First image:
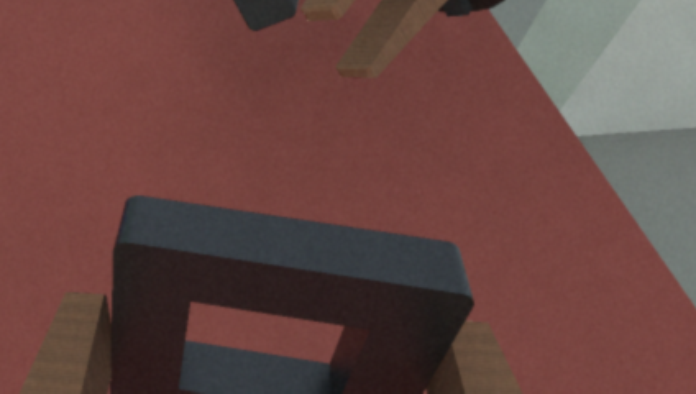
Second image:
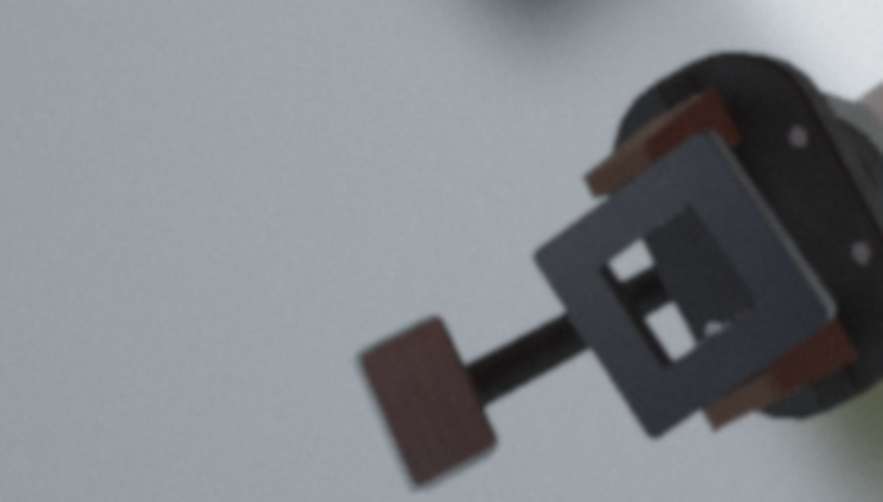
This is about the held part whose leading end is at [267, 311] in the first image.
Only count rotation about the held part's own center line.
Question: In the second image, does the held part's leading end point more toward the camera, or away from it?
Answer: Toward

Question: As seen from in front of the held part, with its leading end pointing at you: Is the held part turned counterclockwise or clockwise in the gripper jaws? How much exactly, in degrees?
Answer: 6° counterclockwise

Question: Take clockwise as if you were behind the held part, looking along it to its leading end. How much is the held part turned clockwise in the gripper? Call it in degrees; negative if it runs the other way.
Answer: 6
